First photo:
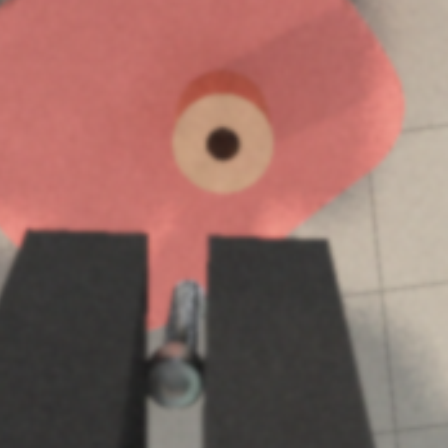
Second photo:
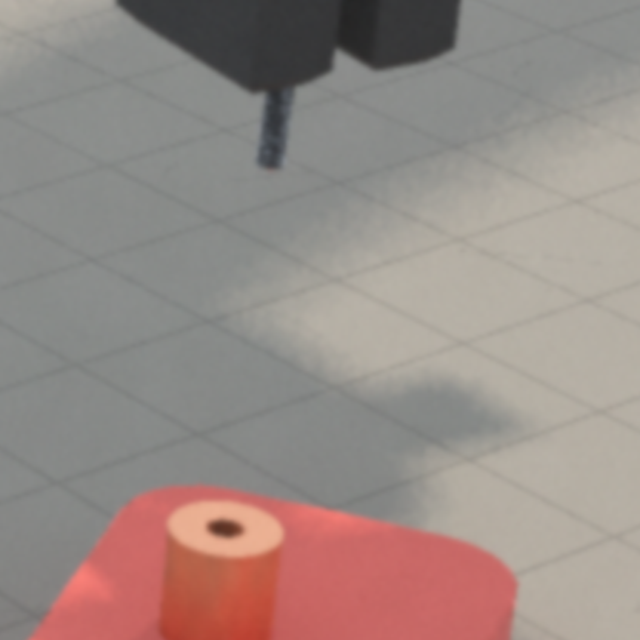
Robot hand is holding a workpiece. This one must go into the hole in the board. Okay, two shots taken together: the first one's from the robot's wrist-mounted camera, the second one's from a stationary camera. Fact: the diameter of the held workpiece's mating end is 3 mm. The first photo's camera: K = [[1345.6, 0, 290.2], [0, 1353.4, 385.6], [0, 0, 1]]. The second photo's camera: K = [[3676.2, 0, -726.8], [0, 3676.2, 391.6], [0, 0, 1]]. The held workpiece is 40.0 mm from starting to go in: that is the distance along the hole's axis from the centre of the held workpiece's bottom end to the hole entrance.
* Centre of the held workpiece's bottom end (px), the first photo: (188, 293)
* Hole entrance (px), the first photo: (223, 144)
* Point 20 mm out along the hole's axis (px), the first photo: (223, 195)
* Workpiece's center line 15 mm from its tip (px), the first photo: (177, 361)
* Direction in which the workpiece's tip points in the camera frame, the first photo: [-0.01, -0.42, 0.91]
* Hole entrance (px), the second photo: (225, 528)
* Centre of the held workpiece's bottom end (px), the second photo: (269, 165)
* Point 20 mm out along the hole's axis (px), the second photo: (242, 359)
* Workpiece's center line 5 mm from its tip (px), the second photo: (276, 119)
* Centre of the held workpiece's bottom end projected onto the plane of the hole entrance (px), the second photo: (234, 508)
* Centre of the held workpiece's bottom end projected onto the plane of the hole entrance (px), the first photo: (195, 170)

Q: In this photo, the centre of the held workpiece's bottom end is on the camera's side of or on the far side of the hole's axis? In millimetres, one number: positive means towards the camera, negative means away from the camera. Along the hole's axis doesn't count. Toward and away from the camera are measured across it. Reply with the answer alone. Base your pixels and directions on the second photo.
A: -4

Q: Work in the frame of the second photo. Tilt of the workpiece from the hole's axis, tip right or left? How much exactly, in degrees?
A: Left, 2 degrees

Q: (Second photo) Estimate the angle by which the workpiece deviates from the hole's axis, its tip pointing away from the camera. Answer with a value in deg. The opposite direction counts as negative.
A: -1

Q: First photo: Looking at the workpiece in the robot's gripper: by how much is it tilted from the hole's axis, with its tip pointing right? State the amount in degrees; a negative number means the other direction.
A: +2

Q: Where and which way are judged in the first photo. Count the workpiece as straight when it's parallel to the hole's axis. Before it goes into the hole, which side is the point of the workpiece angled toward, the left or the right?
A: It's angled toward the right.
